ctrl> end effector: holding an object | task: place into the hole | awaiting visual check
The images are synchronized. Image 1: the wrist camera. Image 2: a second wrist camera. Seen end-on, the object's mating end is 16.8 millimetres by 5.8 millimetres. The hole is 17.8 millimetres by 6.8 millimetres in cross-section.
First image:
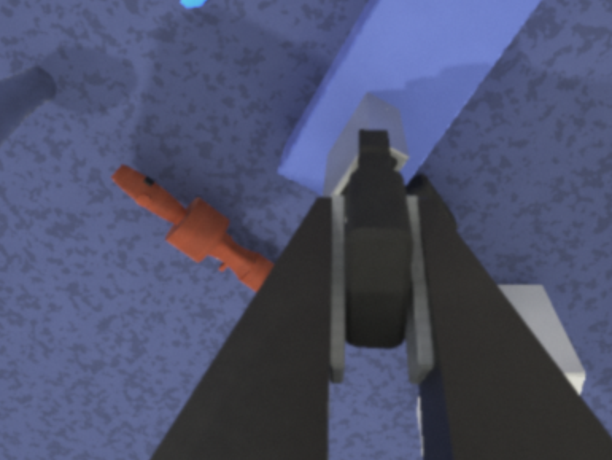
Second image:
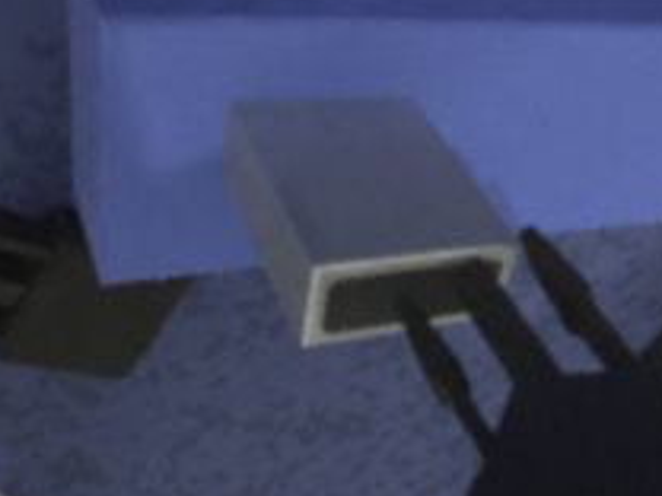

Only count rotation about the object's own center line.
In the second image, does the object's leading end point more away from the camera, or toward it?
away

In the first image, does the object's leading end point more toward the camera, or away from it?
away
